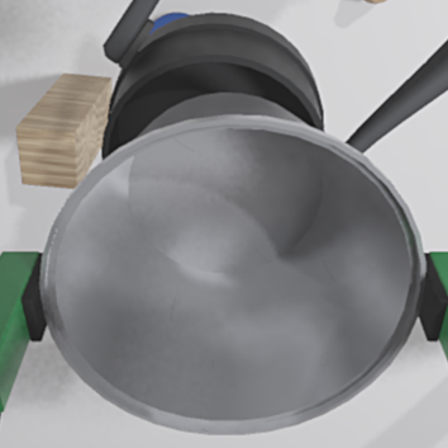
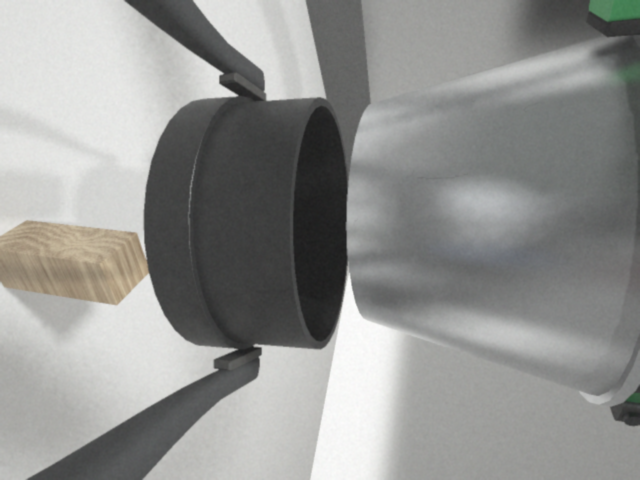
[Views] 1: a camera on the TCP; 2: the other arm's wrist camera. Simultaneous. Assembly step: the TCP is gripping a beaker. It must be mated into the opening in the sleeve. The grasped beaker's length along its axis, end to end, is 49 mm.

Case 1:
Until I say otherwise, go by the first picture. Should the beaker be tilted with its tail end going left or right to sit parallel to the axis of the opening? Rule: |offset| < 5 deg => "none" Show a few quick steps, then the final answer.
Leading end at (226, 190)
30 mm back along its center line: (230, 250)
If it were straight, that would be at (225, 260)
The difference has a component of 4.7 px right
At about 4.42 px/mm, that's 4.7 / 4.42 = 1.1 mm
Its tail end leans asin(1.1 / 30) = 2° that way, so its leading end points left
Answer: none
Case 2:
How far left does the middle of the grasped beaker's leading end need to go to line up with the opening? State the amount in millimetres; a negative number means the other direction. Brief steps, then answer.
Leading end at (226, 190), opening at (214, 164)
Gap along the axis ≈ 12.9 mm
Pushed straight in, it lands at (226, 166)
Its miss has a component of 11.3 px right
Scale that way ≈ 3.53 px/mm
Offset = 11.3 / 3.53 = 3.2 mm
Answer: 3.2
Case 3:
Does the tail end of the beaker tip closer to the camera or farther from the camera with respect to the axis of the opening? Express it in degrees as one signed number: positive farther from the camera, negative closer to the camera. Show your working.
If it were straight, the beaker would be seen about 32° from end-on
It's seen about 27° from end-on
Its tail end leans 32 - 27 = 5° closer to the camera, so its leading end points farther from the camera
Answer: -5
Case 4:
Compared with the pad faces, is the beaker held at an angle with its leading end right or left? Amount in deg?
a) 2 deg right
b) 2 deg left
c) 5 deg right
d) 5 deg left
b
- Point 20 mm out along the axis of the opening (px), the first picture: (213, 203)
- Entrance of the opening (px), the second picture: (328, 224)
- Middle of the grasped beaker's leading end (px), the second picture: (376, 213)
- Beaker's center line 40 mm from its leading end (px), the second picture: (553, 217)
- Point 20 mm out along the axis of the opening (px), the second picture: (405, 225)
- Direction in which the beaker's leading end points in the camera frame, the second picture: [-0.94, -0.04, 0.33]
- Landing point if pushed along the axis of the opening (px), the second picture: (327, 213)
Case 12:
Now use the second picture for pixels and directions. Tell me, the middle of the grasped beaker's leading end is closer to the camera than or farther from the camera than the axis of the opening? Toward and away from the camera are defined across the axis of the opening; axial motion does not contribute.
Closer
